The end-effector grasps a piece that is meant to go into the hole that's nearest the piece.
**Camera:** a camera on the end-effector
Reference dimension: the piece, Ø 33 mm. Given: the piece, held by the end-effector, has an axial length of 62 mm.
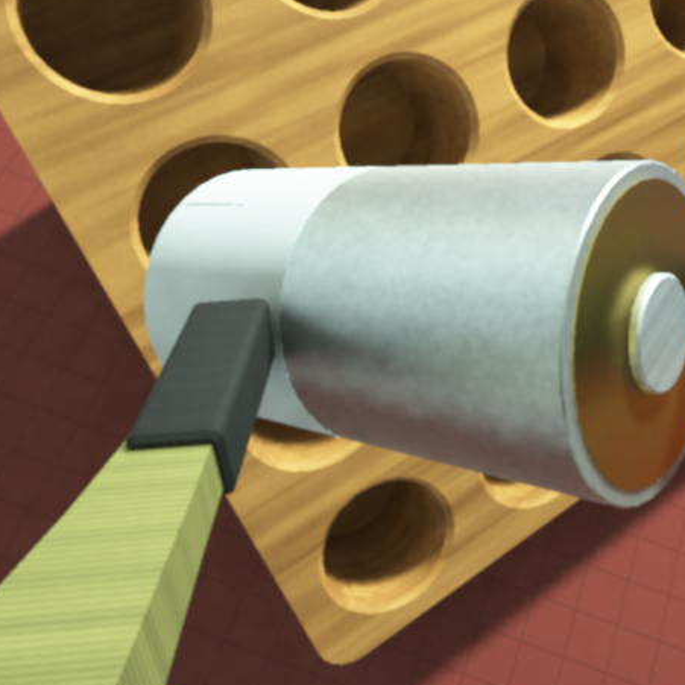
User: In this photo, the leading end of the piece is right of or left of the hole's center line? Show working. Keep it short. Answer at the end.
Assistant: Tip at (253, 289), hole at (223, 220)
Gap along the axis ≈ 76.0 mm
Pushed straight in, it lands at (179, 211)
Its miss has a component of 43.0 px left
Scale that way ≈ 4.75 px/mm
Offset = 43.0 / 4.75 = 9.1 mm
Final answer: Left

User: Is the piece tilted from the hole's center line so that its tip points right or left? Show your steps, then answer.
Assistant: Tip at (253, 289)
50 mm back along its center line: (556, 322)
If it were straight, that would be at (375, 417)
The difference has a component of 207.7 px right
At about 9.55 px/mm, that's 207.7 / 9.55 = 21.7 mm
Its rear end leans asin(21.7 / 50) = 26° that way, so its tip points left
Final answer: Left

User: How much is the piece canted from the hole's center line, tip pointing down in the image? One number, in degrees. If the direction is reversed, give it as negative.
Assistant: 5

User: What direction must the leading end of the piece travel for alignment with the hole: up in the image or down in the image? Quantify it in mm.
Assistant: Down, 2.9 mm

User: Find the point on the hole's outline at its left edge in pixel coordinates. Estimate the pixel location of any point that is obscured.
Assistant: (138, 227)

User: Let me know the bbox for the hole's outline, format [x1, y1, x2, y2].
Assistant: [138, 142, 300, 296]

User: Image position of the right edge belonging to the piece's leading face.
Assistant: (341, 271)

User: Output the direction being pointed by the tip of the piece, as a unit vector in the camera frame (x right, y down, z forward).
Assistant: [-0.81, -0.03, 0.59]

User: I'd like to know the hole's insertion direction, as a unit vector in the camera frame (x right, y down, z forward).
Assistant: [-0.47, -0.17, 0.86]
